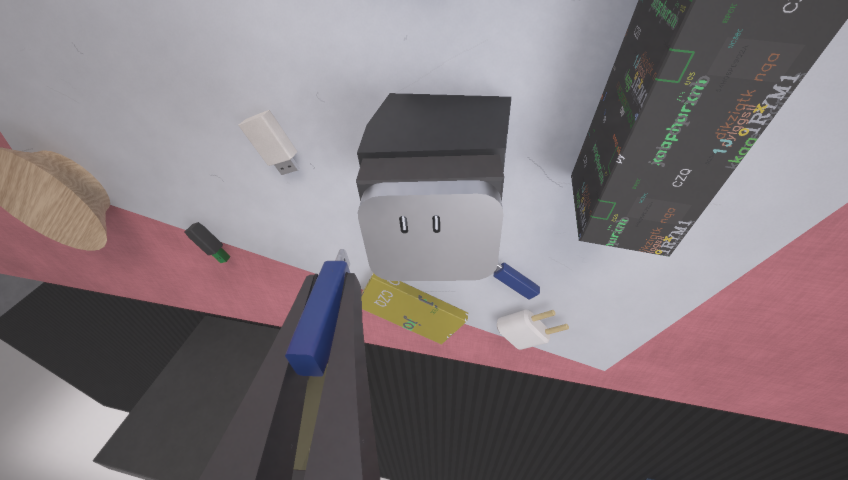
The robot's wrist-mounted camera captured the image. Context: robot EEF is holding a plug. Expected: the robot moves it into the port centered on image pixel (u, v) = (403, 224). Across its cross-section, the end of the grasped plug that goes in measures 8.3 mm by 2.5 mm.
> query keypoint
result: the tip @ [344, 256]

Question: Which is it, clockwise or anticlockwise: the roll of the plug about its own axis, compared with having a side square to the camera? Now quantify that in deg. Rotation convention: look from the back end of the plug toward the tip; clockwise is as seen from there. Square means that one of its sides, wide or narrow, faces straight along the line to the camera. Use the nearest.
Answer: 28° anticlockwise
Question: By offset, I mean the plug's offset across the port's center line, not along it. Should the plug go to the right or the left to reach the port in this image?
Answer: The right
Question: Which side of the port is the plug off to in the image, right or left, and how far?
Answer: Left, 18.2 mm
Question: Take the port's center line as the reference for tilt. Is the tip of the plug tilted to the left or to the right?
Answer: The tip is tilted to the right.
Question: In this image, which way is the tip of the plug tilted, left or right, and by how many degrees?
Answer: Right, 4 degrees
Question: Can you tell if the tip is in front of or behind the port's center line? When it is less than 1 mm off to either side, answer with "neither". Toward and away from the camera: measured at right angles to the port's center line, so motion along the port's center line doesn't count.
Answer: Behind
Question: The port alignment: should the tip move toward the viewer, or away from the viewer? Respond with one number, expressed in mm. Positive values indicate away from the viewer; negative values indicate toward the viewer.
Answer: -6.1
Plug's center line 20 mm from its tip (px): [327, 303]
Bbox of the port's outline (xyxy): [399, 215, 408, 233]
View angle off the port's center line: 41°
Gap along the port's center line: 15.8 mm
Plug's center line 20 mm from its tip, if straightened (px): [331, 304]
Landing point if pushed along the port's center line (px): [353, 226]
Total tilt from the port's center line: 4°
